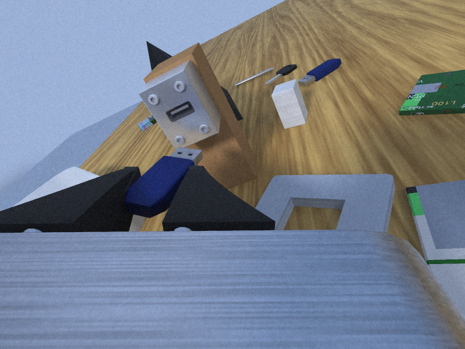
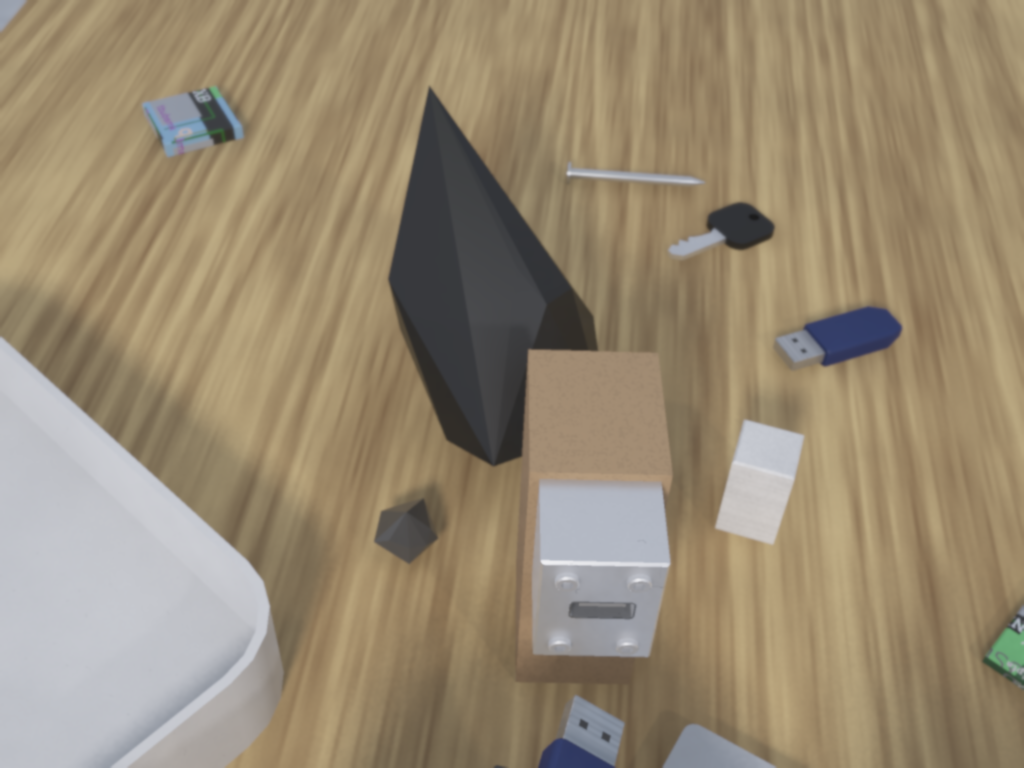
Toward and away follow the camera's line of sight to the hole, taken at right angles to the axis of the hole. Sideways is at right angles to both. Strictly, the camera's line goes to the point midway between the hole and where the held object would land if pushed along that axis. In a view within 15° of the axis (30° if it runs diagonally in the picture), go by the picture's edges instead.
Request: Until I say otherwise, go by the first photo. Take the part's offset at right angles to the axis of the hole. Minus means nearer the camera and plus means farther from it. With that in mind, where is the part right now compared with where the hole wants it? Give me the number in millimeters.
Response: +11.1 mm
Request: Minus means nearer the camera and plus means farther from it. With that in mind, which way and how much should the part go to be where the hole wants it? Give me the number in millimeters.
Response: -11.1 mm
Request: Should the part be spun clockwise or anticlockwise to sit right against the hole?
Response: anticlockwise
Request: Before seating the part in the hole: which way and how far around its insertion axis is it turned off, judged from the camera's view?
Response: clockwise 25°
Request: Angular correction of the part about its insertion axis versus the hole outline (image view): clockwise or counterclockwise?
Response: counterclockwise
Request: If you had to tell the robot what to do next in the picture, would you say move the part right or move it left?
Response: I'd say move it left.
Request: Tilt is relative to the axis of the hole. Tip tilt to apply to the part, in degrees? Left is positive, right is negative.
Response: +16°
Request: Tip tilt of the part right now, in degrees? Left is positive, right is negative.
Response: -16°
